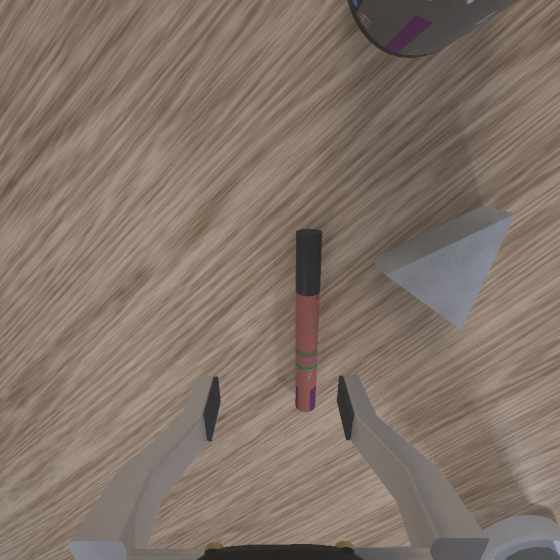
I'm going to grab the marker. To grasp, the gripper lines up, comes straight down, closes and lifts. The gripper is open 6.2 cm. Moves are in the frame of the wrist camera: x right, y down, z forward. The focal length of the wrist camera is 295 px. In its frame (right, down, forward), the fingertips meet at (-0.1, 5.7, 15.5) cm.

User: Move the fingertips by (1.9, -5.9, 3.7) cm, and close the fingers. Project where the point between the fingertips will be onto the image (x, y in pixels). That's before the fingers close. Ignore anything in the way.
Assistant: (308, 276)

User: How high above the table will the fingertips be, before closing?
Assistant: 0.8 cm

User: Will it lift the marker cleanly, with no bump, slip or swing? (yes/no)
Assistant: yes

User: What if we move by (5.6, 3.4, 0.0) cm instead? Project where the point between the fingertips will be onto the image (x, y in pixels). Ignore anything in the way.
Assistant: (385, 452)

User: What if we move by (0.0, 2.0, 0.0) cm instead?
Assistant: (278, 425)

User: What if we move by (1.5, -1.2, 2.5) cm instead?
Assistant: (303, 353)

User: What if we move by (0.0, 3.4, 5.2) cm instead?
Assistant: (279, 410)
